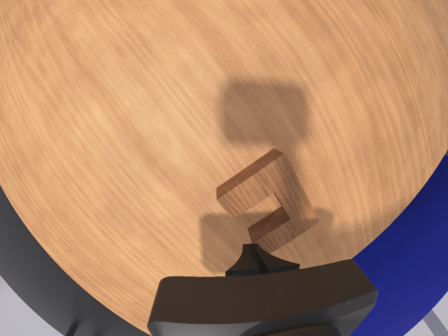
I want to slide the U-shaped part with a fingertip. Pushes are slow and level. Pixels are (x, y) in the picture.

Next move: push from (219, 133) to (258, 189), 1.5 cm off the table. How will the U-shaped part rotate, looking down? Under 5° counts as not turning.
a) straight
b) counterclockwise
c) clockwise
a
